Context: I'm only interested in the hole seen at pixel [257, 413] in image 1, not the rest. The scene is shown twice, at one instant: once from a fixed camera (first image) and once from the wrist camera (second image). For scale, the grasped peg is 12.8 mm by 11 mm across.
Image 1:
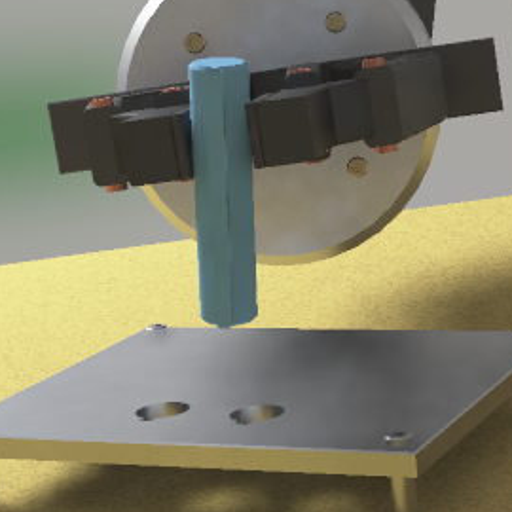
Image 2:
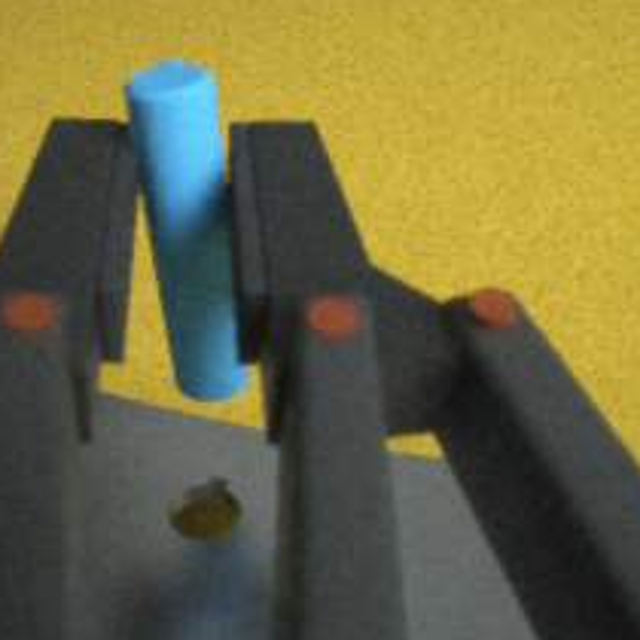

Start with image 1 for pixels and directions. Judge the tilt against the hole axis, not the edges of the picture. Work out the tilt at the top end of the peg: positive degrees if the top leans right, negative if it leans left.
+4°
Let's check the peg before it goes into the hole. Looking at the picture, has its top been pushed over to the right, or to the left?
Right
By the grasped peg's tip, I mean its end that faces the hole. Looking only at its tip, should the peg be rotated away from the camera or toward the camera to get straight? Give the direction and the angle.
Toward the camera, 5°
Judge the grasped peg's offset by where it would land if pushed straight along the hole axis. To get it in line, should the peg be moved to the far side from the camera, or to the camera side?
To the far side from the camera, 9 mm.
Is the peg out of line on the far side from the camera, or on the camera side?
On the camera side, 9 mm.
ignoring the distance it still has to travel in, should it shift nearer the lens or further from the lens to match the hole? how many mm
further from the lens, 9 mm
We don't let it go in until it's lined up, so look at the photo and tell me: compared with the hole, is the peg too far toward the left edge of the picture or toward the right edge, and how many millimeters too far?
Toward the left edge, 3 mm
